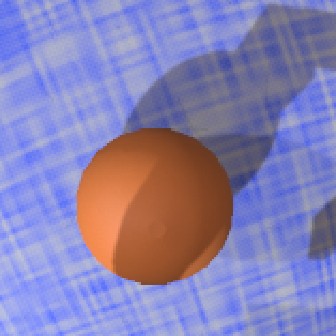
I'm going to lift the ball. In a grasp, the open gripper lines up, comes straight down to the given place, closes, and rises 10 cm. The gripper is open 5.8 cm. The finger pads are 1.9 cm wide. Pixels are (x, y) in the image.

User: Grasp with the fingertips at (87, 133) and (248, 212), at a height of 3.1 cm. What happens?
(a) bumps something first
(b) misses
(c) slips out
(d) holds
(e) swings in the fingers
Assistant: d
